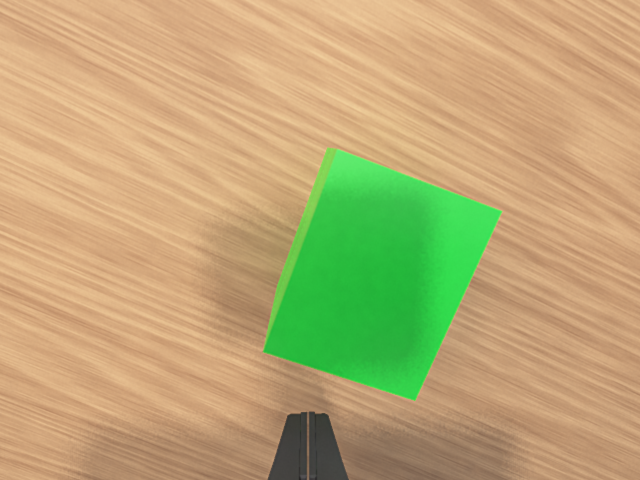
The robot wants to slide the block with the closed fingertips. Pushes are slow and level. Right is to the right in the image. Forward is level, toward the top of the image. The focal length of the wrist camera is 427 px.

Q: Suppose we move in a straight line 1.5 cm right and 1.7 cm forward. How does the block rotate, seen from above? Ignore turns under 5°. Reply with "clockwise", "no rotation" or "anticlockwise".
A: anticlockwise
